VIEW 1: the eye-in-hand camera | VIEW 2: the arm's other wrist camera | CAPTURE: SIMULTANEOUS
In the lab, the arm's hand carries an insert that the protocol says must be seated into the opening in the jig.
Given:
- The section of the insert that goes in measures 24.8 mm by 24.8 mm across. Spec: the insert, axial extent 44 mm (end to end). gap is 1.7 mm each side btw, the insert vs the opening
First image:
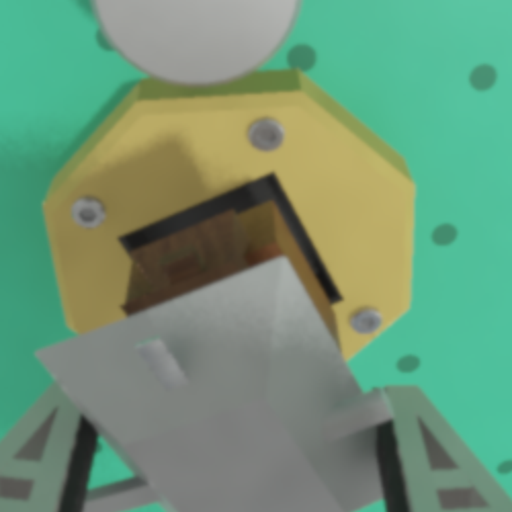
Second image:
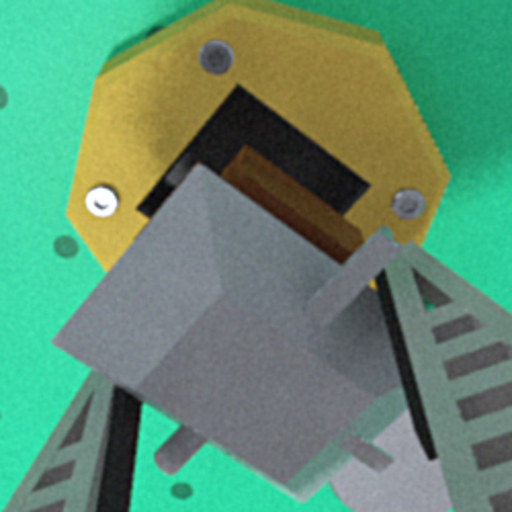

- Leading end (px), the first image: (236, 283)
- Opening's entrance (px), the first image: (233, 271)
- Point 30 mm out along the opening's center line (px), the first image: (233, 385)
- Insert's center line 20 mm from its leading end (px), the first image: (236, 361)
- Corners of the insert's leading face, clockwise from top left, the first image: (138, 255), (270, 200), (329, 307), (205, 355)
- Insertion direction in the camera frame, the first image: [-0.01, -0.34, 0.94]
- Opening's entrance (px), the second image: (252, 197)
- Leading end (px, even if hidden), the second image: (257, 237)
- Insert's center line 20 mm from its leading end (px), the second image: (256, 297)
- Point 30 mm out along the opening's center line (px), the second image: (249, 281)
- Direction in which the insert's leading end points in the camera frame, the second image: [0.04, -0.44, 0.90]
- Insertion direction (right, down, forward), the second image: [0.04, -0.44, 0.90]
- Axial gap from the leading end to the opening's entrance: 8.8 mm
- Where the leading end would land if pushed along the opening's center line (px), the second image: (258, 215)
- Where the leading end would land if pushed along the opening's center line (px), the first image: (235, 253)
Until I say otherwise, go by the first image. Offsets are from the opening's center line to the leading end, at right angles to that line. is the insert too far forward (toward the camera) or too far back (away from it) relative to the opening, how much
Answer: too far forward, 3.6 mm
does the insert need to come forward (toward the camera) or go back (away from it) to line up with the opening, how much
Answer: back, 3.6 mm
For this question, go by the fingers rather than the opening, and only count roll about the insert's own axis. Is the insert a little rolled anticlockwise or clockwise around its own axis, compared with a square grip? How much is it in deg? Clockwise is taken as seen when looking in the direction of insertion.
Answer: 27° anticlockwise
